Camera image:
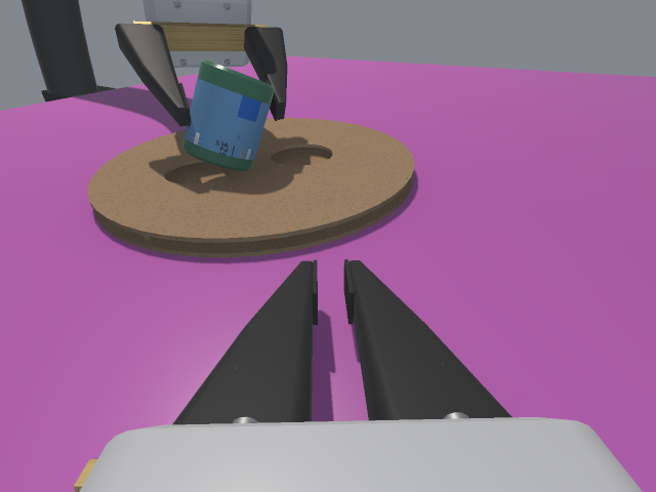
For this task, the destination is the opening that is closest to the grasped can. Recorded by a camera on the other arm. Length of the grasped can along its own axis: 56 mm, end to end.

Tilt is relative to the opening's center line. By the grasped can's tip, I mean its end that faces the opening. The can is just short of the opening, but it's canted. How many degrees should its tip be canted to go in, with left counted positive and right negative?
-24°
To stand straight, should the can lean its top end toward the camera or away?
toward
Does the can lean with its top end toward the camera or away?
away
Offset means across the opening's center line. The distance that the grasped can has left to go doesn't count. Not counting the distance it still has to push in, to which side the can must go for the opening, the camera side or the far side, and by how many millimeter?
To the far side, 9.3 mm.
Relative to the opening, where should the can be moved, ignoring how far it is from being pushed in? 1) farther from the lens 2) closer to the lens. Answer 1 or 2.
1
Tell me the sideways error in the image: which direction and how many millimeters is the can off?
Right, 12.9 mm
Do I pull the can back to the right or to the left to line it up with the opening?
left
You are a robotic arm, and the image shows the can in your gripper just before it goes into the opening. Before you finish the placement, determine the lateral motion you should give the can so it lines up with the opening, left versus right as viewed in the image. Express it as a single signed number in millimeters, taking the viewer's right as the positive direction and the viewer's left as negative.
-12.9 mm
